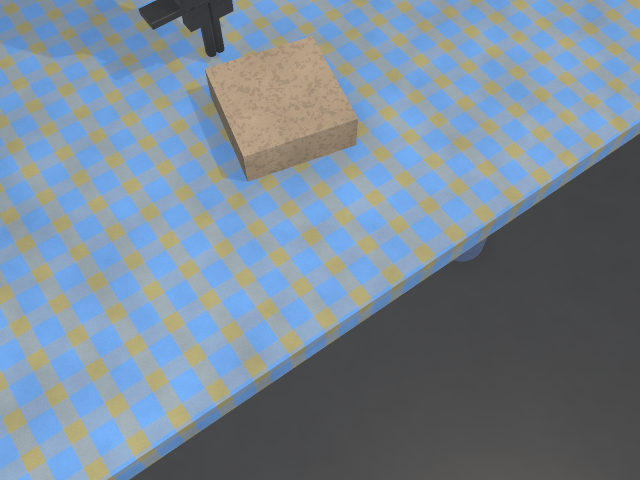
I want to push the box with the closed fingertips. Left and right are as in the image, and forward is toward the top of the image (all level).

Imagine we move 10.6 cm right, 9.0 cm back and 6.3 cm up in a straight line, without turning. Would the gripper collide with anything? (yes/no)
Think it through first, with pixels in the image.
Path of the gripper's tip: (215, 50) to (357, 84)
Height above the table: 0.8 cm to 7.1 cm
After 3.7 cm, a finger hits the box at (241, 57).
Answer: yes
